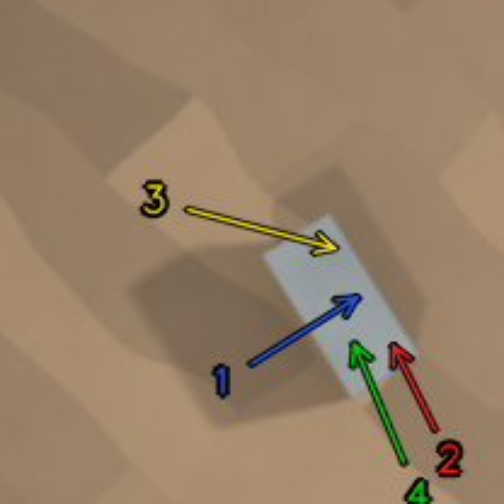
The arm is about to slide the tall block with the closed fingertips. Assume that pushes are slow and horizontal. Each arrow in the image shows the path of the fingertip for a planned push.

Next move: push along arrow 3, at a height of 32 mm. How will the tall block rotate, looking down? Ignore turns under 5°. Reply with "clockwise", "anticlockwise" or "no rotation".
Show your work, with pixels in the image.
The push goes from (187, 209) to (335, 248).
In the image, it goes mostly right.
The center of mass is at (342, 312).
The push's line passes above the center of mass.
Pushing right, above the center of mass, turns it clockwise.
Answer: clockwise
